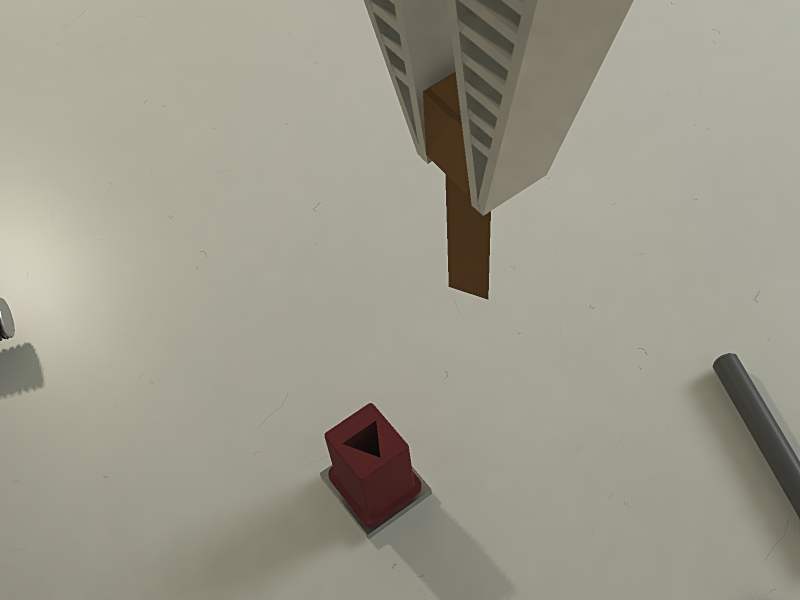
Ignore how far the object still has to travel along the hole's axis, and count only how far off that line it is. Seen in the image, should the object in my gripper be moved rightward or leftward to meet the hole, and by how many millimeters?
Leftward, 32.6 mm

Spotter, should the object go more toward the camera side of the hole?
Yes

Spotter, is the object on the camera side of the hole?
No

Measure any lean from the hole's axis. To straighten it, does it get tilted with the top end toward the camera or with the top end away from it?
Top away

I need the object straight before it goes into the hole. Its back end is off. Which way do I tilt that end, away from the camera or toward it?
Away from the camera.

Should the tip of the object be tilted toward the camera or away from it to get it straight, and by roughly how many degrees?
Toward the camera, 2.8°
